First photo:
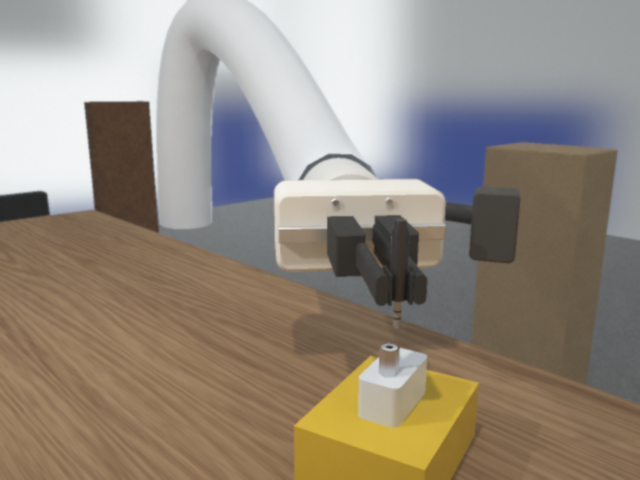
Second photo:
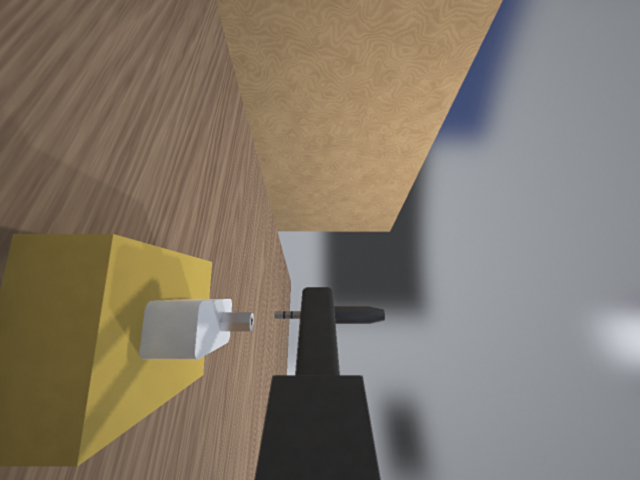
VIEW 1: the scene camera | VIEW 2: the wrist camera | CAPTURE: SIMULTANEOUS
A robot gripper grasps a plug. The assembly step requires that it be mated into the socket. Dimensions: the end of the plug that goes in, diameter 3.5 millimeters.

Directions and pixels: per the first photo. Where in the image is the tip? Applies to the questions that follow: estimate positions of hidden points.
(396, 326)

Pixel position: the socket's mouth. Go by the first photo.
(389, 347)

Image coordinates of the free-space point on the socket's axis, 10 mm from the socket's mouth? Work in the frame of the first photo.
(390, 327)

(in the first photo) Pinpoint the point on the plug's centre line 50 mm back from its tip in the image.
(400, 222)

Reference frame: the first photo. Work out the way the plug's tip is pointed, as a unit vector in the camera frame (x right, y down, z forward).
[0.00, 0.97, 0.25]

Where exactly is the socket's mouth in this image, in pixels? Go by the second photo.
(251, 321)

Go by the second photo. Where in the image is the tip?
(274, 315)

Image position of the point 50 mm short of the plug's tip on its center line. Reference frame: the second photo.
(380, 315)

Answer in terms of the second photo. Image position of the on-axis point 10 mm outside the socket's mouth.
(272, 321)

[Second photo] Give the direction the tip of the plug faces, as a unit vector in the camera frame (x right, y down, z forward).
[-1.00, 0.00, 0.00]

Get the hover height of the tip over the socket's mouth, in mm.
11 mm

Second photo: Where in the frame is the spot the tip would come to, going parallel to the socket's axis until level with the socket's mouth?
(251, 315)

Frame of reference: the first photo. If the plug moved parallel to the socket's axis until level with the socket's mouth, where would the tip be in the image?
(396, 348)
